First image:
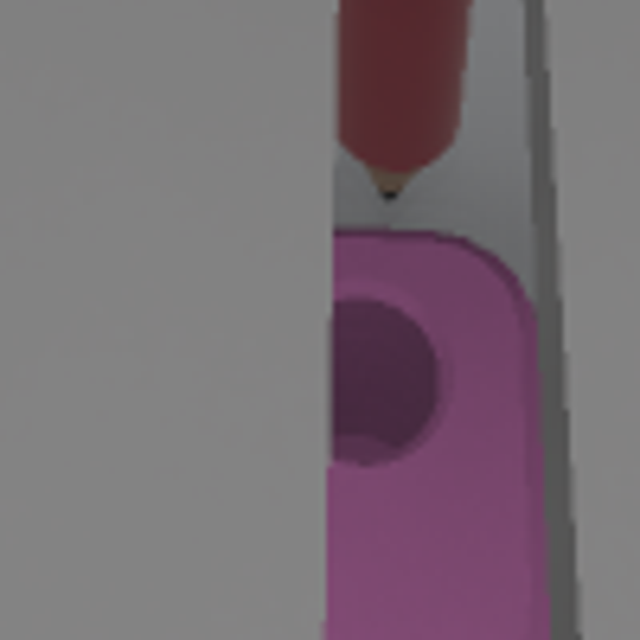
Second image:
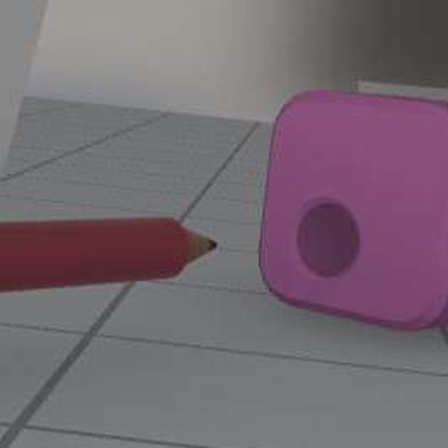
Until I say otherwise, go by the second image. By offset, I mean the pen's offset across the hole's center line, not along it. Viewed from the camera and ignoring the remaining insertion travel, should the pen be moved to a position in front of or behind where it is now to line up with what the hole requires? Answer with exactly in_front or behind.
in_front
